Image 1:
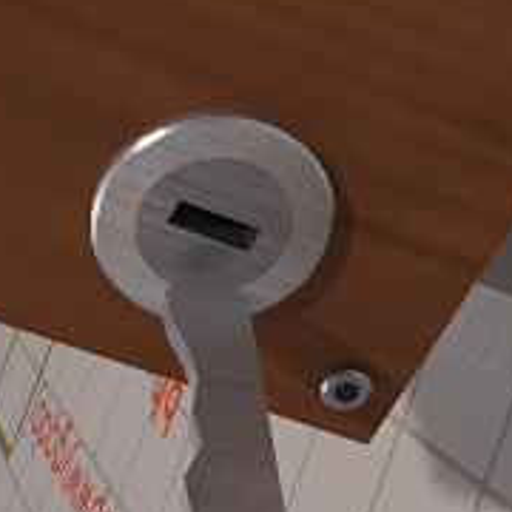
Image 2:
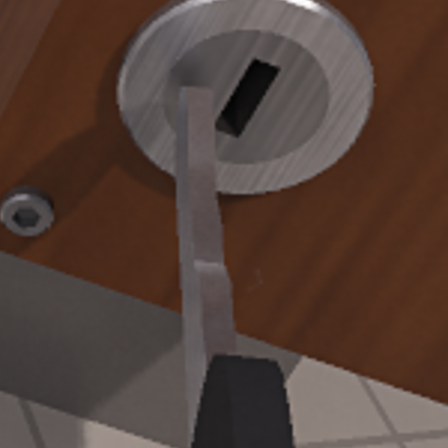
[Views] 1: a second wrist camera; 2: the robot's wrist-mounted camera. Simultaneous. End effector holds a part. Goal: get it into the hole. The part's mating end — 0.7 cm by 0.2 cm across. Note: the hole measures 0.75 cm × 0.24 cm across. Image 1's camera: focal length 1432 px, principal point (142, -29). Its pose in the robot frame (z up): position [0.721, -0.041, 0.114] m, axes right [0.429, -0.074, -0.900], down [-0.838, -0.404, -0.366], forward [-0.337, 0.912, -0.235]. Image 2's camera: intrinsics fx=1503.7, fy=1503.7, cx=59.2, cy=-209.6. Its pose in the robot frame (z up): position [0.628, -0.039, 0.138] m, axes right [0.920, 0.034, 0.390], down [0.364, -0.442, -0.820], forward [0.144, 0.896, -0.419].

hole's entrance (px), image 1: (214, 226)
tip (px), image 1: (199, 283)
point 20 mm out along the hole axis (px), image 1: (248, 391)
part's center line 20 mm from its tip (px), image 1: (222, 458)
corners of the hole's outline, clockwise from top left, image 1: (179, 199), (261, 229), (248, 252), (166, 222)
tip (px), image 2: (191, 99)
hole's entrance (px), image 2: (245, 98)
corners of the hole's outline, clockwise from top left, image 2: (253, 57), (281, 67), (238, 137), (211, 127)
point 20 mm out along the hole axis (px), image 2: (269, 286)
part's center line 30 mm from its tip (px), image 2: (214, 403)
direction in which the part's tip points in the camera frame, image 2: [0.03, -0.41, 0.91]
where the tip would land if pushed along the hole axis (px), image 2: (190, 85)
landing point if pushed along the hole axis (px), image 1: (197, 270)
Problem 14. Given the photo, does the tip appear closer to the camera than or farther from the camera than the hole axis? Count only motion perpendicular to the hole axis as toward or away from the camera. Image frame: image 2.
closer
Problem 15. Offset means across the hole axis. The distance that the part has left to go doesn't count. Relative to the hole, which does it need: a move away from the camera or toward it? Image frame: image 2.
away
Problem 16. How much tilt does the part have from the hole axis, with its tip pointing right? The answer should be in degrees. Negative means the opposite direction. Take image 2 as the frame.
0
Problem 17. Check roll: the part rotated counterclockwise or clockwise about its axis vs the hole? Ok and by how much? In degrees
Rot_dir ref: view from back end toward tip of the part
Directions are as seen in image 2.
counterclockwise, 17 degrees
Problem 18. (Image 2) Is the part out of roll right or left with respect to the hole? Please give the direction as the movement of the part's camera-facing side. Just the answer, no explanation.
left
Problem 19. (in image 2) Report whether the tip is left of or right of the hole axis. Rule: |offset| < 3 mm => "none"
left
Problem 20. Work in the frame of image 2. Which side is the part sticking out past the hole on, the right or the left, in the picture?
left
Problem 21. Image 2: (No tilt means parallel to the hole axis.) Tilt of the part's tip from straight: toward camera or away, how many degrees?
Away, 2°
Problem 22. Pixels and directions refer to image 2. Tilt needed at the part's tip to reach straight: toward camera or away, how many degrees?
Toward, 2°
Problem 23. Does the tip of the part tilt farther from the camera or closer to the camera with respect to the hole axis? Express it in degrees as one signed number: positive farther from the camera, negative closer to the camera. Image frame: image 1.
0
